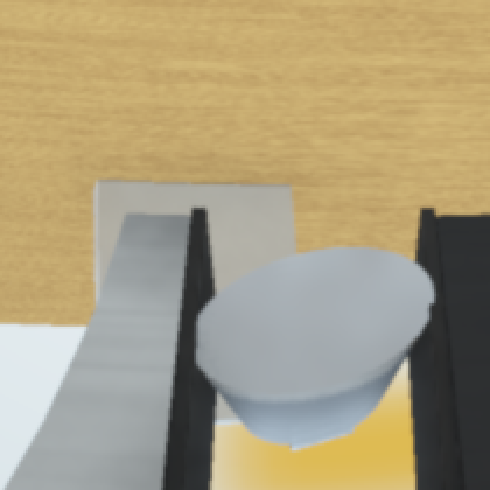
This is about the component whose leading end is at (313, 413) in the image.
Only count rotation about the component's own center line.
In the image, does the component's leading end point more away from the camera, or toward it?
Away
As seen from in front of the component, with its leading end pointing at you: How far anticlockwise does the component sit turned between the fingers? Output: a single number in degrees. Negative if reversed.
-17
